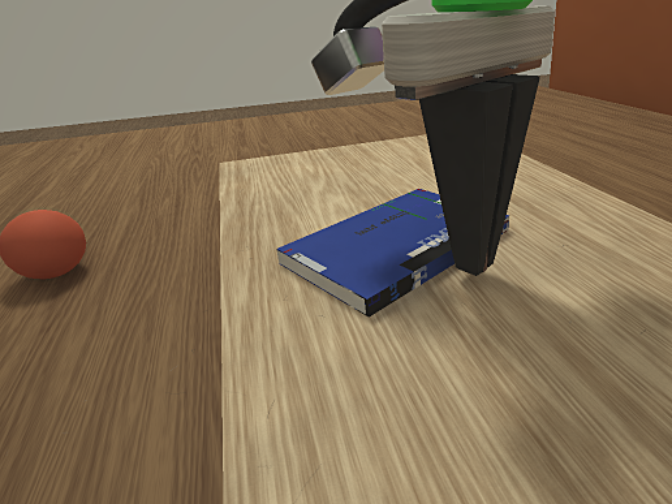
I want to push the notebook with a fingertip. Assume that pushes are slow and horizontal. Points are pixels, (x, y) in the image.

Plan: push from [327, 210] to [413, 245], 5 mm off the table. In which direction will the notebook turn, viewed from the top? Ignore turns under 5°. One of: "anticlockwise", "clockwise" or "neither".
neither
